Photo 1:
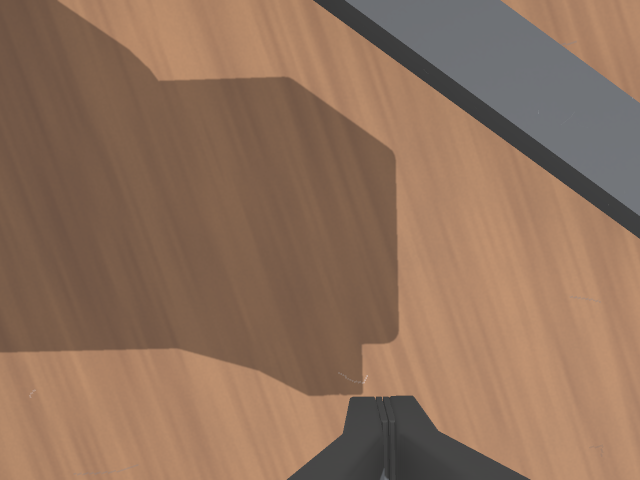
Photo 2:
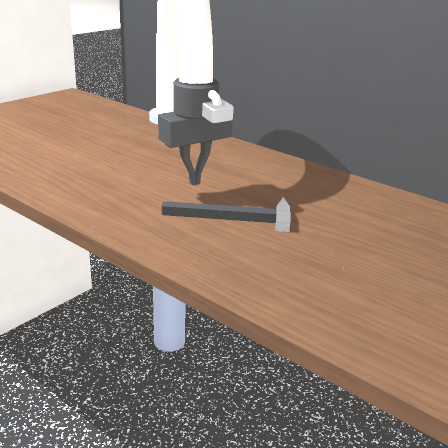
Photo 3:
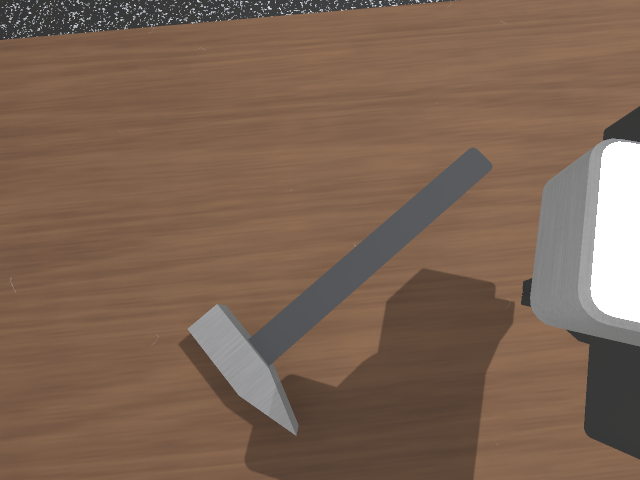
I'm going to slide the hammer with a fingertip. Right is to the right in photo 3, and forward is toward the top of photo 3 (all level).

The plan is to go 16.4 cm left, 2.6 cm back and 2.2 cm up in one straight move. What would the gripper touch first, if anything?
Nothing
